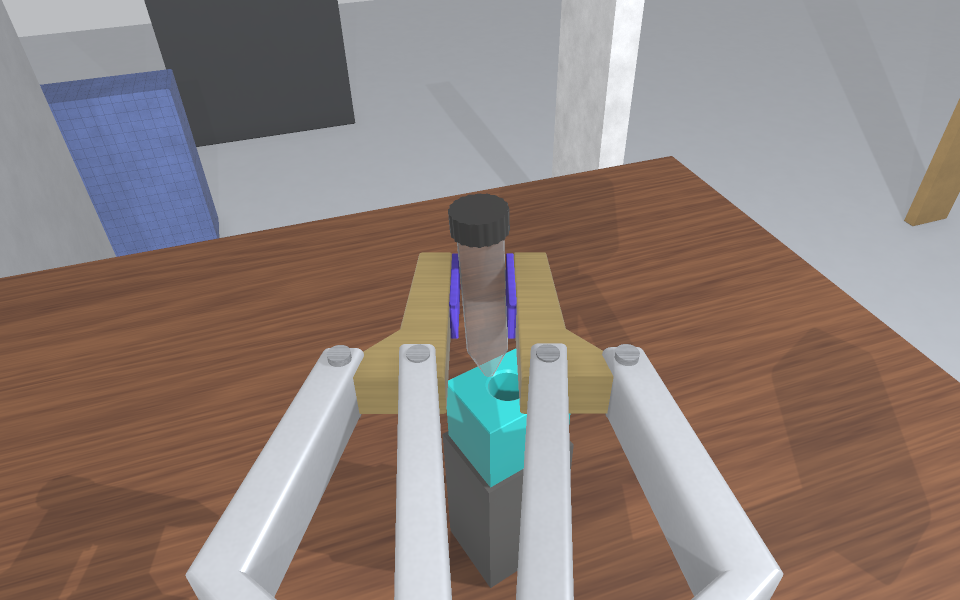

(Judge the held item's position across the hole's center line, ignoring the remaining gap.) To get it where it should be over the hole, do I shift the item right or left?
right
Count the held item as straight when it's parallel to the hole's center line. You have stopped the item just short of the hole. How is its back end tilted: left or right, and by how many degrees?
Left, 2°
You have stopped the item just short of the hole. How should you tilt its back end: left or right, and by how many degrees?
Right, 2°
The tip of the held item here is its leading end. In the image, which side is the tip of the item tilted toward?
Right
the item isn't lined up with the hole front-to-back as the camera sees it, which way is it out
forward, toward the camera
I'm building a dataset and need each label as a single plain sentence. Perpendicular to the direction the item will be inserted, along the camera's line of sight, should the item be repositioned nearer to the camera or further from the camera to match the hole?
It should be repositioned further from the camera.
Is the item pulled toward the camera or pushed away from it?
pulled
